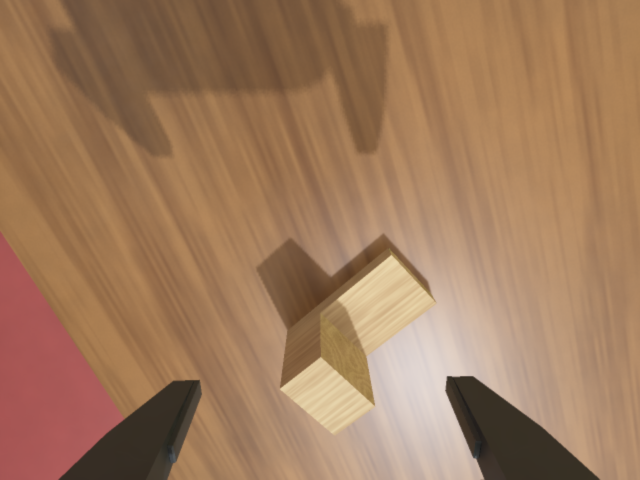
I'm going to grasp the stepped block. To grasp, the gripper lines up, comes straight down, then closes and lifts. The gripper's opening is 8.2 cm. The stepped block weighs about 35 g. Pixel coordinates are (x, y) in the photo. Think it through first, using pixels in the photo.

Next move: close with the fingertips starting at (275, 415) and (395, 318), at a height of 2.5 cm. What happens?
Way in: clear.
The fingers overlap it by 2.1 cm from their tips.
Width at the pads: 2.4 cm
Once gripped, the pads press on it head-on.
Weight: about 35 g
Center of mass: (341, 346), 1.1 cm horizontally from the middle of where it's gripped
The pads can hold that.
Answer: It's held firmly, and lifts cleanly.
